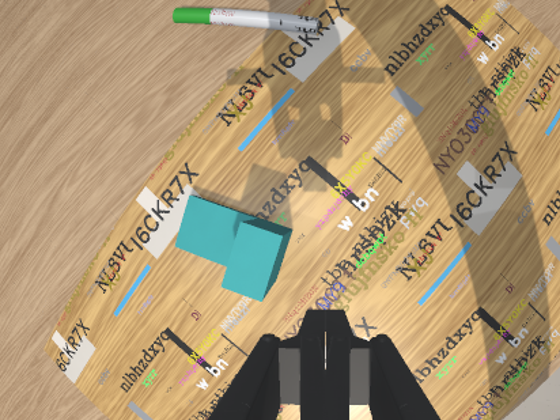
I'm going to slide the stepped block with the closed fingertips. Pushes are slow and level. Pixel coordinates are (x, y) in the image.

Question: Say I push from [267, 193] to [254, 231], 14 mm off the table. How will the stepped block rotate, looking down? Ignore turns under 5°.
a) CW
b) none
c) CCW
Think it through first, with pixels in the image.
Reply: In the image, it goes mostly down.
The center of mass is at [246, 247]. Projected to the push's height, it's at [250, 246].
The push's line passes through the center of mass.
Pushing down, through the center of mass, slides it with almost no turn.
Answer: b
